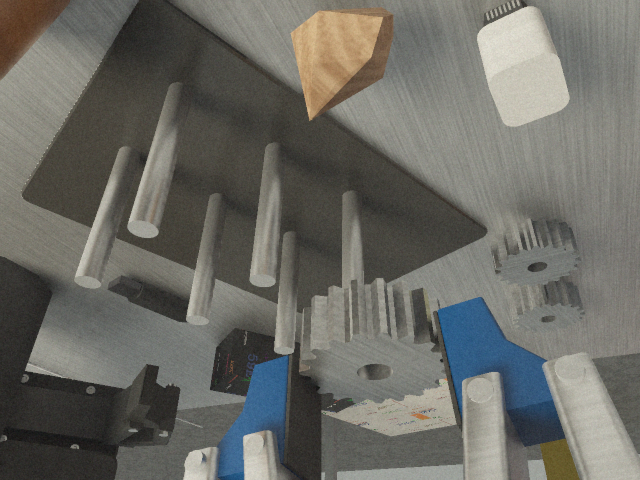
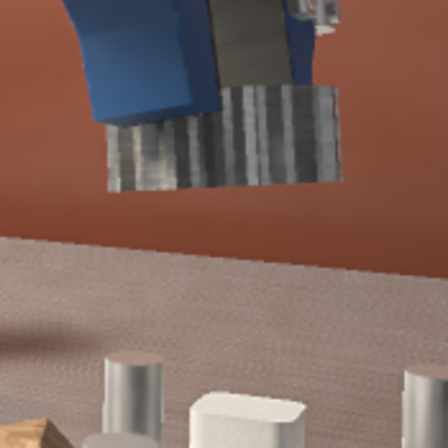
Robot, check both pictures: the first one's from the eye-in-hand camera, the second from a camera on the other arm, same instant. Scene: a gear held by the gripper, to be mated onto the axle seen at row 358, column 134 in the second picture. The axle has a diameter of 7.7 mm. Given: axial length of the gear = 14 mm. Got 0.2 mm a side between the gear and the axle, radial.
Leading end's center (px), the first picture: (371, 320)
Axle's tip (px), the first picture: (262, 280)
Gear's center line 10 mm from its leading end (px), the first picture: (374, 356)
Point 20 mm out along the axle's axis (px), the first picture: (255, 344)
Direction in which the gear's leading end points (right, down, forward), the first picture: [0.01, -0.75, 0.66]
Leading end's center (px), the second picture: (223, 186)
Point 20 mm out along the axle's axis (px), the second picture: (136, 205)
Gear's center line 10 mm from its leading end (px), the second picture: (220, 120)
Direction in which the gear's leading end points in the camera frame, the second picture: [0.05, 1.00, -0.04]
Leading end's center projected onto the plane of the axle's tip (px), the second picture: (221, 313)
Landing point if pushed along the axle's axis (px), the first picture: (369, 253)
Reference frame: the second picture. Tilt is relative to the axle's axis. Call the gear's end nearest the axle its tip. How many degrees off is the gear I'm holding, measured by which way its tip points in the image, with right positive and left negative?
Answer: 4°
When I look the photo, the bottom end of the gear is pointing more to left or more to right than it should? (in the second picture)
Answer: right
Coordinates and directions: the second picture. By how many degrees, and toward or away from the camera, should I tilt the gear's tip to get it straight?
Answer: 6 degrees, away from the camera.
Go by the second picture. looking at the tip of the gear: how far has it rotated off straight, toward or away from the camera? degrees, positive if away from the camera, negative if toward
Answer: -6°
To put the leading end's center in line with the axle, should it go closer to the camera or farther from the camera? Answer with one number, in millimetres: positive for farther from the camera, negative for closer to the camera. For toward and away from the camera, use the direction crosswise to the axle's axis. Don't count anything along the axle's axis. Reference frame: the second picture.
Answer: -32.0
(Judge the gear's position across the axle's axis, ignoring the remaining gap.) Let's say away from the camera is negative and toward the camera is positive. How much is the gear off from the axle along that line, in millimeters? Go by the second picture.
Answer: -32.0 mm
